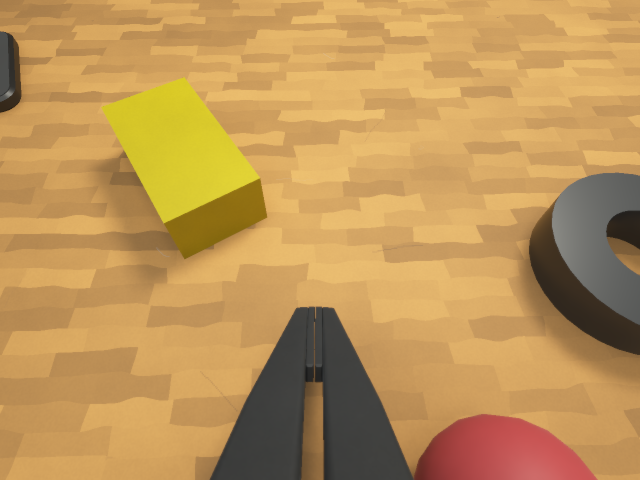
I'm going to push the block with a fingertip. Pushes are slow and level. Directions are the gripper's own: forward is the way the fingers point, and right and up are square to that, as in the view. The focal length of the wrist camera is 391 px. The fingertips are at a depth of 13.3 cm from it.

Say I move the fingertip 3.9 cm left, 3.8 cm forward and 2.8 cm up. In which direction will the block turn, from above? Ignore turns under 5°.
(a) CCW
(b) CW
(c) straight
c

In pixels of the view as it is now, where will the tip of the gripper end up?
(219, 203)

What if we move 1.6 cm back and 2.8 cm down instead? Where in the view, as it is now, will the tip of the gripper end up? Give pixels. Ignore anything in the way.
(314, 413)

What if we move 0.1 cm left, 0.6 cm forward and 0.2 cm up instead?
(313, 299)
